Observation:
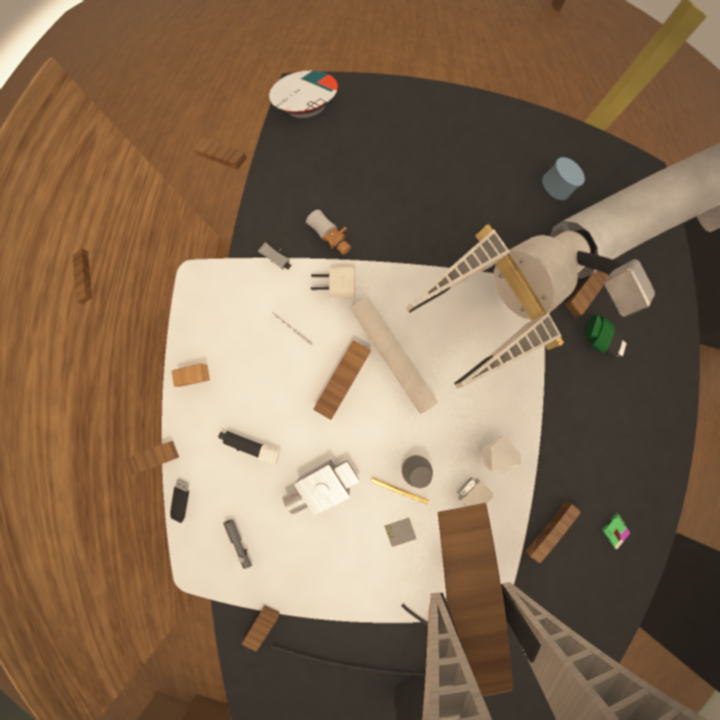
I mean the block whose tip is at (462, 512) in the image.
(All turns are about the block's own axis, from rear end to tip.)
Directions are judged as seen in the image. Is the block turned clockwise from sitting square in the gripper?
No
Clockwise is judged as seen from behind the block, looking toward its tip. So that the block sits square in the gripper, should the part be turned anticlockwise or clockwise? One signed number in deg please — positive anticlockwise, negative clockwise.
-17
